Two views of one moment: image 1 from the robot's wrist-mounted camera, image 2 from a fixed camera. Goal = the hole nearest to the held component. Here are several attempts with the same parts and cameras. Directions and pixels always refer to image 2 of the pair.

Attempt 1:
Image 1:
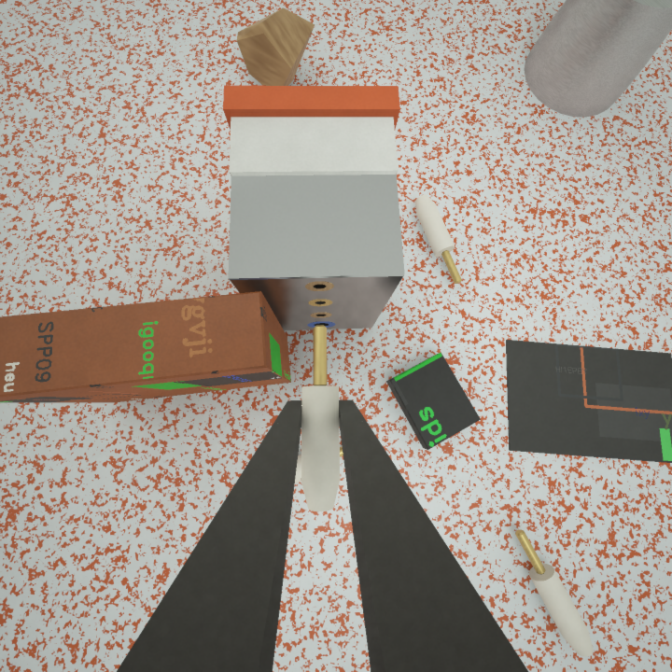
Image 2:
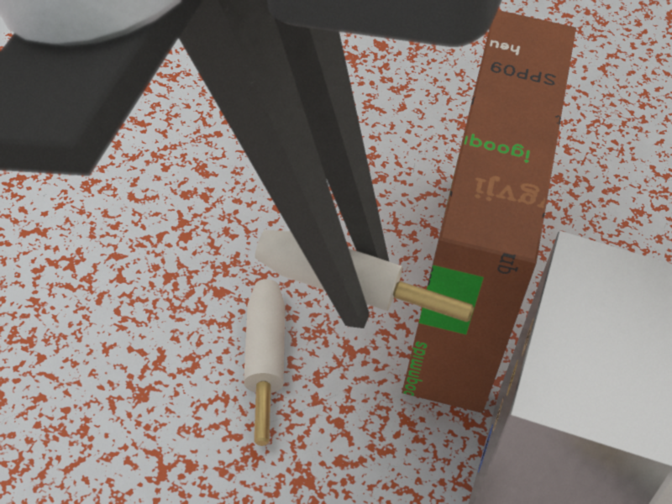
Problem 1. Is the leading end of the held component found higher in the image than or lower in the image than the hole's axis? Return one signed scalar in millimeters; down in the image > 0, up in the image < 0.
-1

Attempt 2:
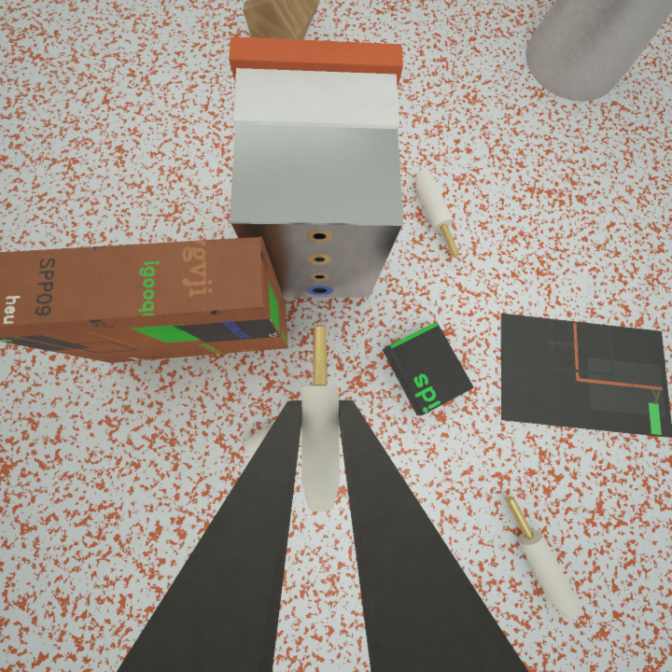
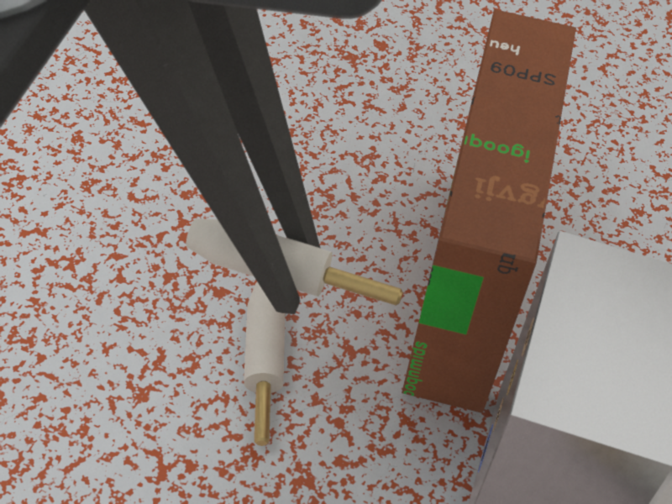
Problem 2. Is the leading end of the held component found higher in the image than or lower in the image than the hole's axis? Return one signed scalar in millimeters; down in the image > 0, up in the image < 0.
0

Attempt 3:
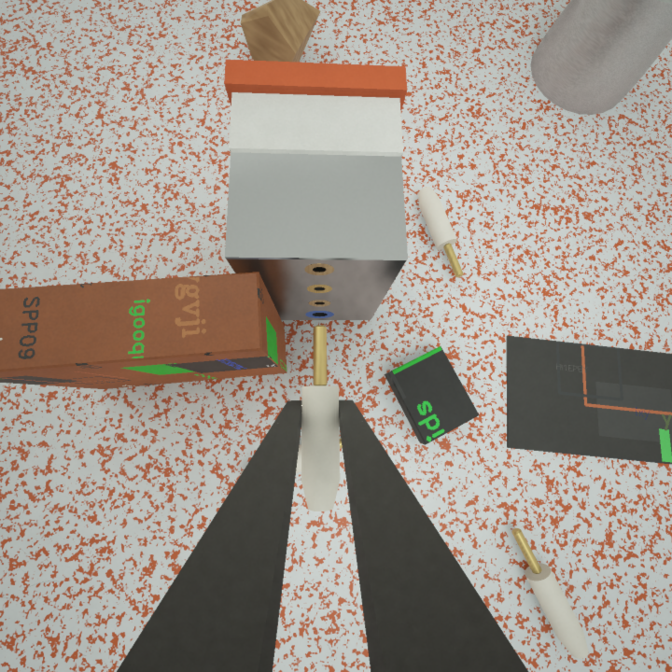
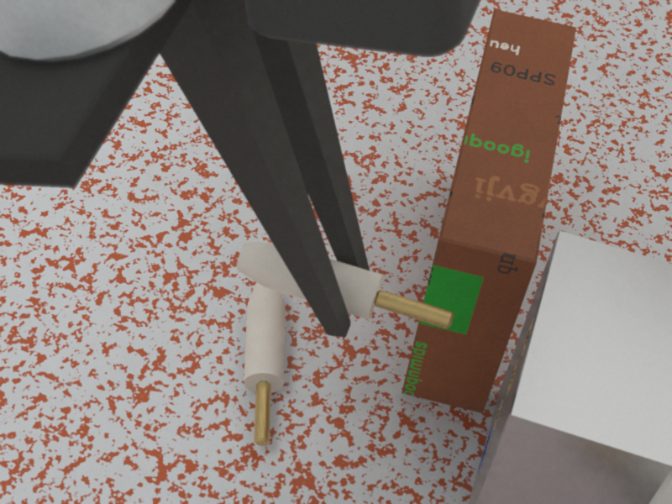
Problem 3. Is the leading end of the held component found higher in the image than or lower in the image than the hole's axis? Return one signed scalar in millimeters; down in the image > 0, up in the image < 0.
2

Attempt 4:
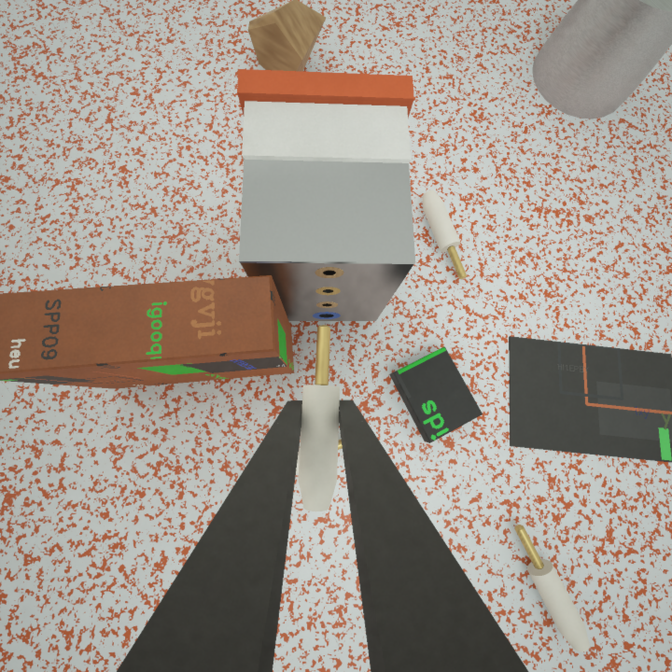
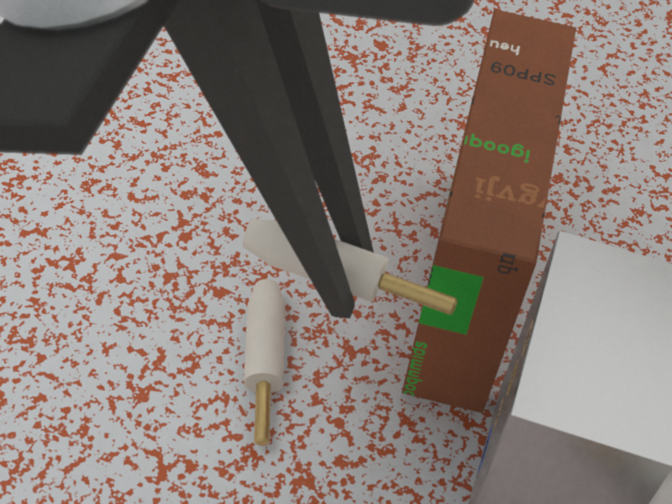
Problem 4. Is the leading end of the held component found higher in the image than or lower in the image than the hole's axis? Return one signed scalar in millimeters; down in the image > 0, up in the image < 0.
-2

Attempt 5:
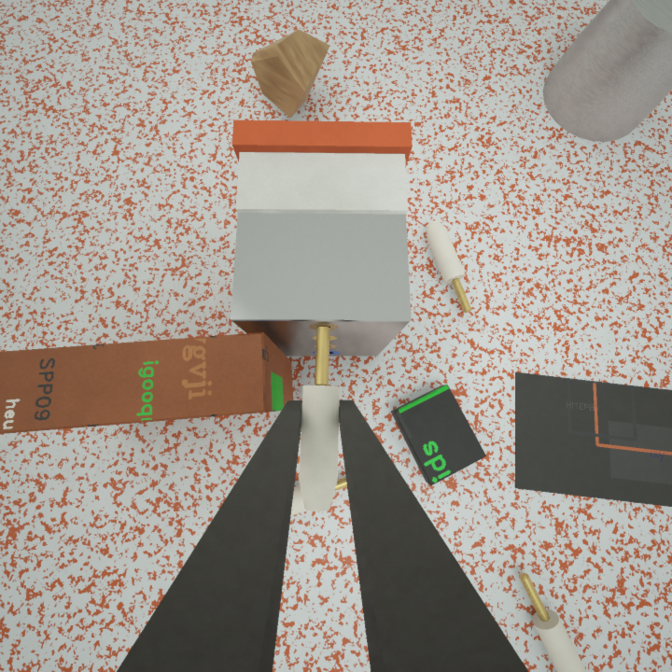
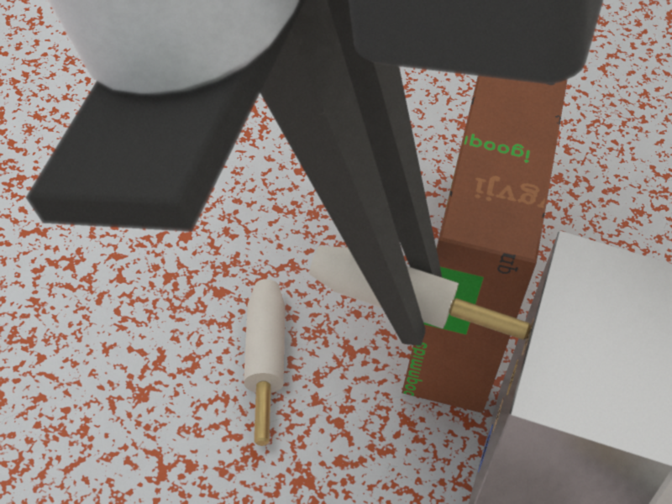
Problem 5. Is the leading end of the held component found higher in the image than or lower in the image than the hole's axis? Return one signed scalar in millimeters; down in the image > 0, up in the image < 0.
-1

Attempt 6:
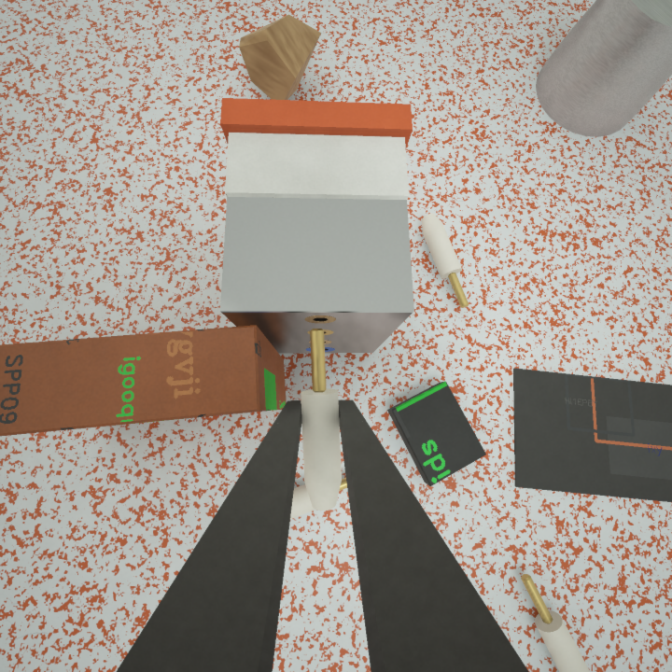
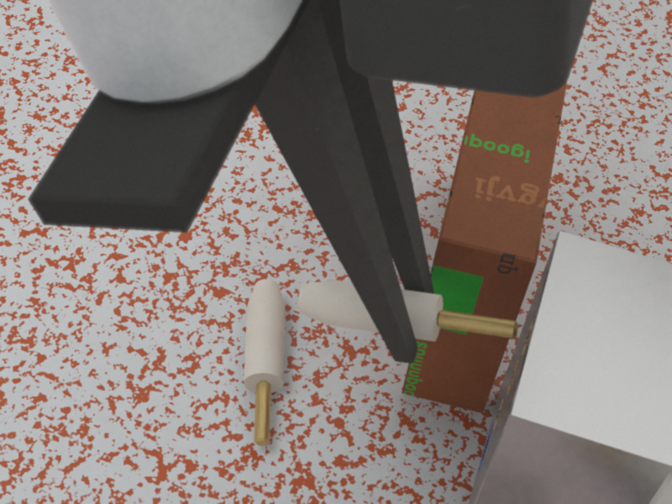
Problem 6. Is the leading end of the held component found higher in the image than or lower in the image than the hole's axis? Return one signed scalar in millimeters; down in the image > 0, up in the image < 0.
-1
